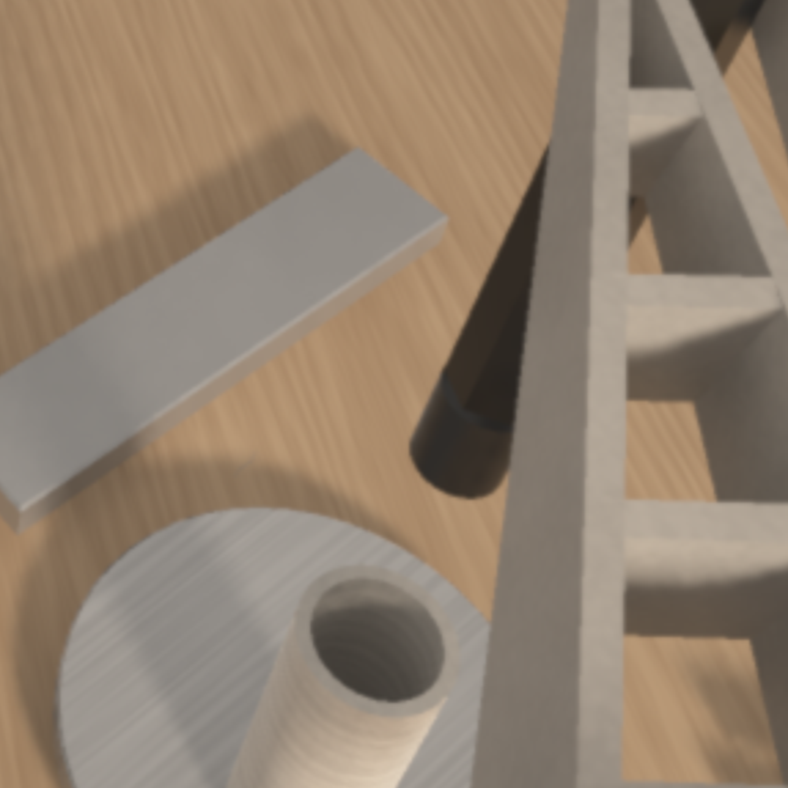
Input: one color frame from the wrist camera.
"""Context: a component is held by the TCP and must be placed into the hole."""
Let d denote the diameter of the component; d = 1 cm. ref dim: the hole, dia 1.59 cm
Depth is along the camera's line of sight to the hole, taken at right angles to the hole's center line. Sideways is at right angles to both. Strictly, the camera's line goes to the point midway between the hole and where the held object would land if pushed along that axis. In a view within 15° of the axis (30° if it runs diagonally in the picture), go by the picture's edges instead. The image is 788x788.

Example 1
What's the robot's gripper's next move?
It's lined up and straight, so guide it straight in.
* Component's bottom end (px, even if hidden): (454, 462)
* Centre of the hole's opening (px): (377, 638)
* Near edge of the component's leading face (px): (441, 489)
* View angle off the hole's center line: 30.5°
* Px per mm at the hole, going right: 9.0
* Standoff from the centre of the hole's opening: 37.4 mm
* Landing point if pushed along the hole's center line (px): (376, 627)
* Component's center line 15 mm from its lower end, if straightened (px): (492, 382)
